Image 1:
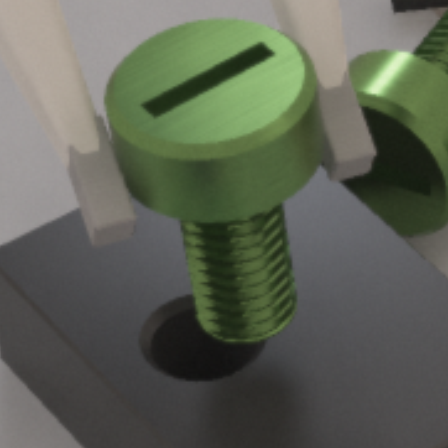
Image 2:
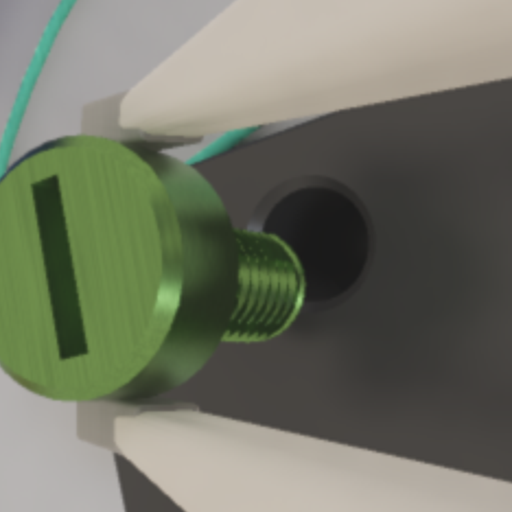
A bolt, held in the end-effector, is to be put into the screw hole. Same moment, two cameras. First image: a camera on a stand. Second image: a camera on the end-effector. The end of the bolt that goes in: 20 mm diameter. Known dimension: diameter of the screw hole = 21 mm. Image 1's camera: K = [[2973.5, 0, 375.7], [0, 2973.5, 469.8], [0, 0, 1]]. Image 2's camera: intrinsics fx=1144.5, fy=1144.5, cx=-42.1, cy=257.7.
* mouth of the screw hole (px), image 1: (203, 336)
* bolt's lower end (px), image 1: (247, 310)
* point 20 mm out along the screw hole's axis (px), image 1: (194, 260)
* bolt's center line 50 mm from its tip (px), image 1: (214, 110)
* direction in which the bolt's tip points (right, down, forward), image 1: [0.09, 0.67, 0.73]
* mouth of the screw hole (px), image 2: (307, 243)
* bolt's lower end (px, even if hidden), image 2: (255, 287)
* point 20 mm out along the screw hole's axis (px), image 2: (253, 240)
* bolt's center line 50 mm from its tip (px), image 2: (89, 269)
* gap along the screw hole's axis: 8.8 mm
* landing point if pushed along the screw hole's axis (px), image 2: (279, 287)
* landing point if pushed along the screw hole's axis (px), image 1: (250, 343)

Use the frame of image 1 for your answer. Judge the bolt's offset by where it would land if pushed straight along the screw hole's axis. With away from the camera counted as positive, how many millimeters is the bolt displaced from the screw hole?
-3.3 mm

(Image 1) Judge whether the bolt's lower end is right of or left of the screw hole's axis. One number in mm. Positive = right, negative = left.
+9.0

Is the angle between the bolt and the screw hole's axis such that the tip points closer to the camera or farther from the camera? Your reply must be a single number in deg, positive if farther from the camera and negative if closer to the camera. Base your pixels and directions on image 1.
+1
